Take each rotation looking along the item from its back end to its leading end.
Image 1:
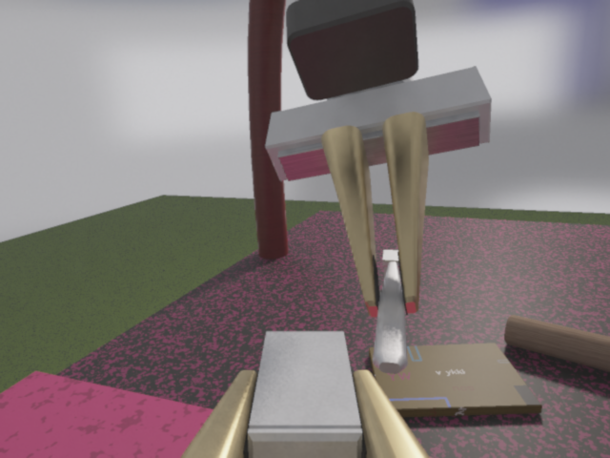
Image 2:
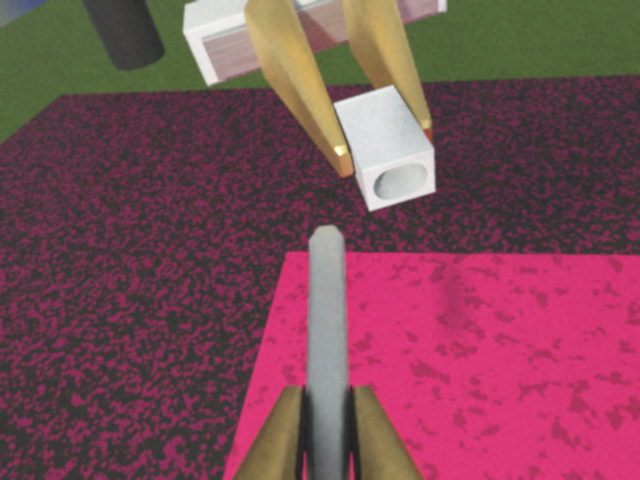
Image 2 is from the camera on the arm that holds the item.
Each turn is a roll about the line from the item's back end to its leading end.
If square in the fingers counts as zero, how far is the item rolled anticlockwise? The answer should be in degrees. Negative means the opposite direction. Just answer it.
11

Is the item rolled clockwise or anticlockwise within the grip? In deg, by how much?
11° anticlockwise

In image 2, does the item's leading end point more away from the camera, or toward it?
away
